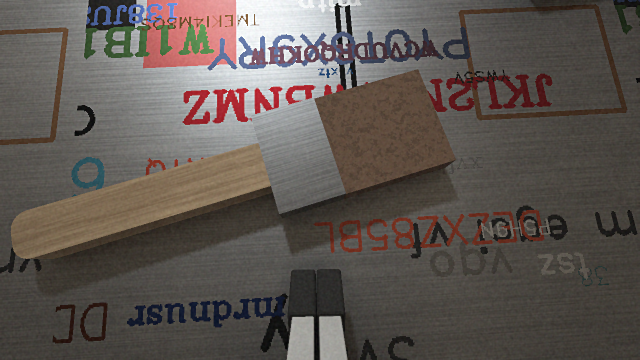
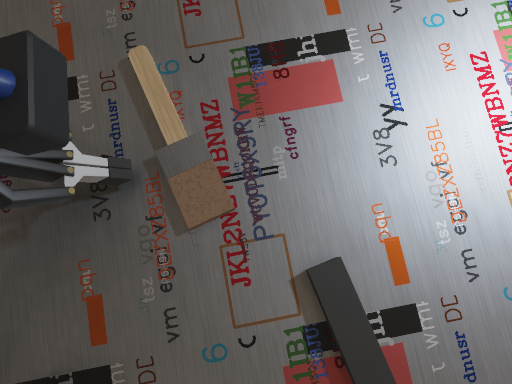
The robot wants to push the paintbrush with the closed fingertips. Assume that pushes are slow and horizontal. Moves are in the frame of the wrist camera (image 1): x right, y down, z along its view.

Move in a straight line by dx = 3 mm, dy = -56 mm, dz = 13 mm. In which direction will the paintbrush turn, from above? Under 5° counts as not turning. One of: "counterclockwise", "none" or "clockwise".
counterclockwise

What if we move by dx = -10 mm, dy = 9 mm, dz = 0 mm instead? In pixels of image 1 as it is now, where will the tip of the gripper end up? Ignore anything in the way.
[288, 316]

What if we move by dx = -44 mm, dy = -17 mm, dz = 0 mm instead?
[195, 246]

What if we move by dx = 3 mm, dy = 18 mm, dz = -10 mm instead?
[325, 356]
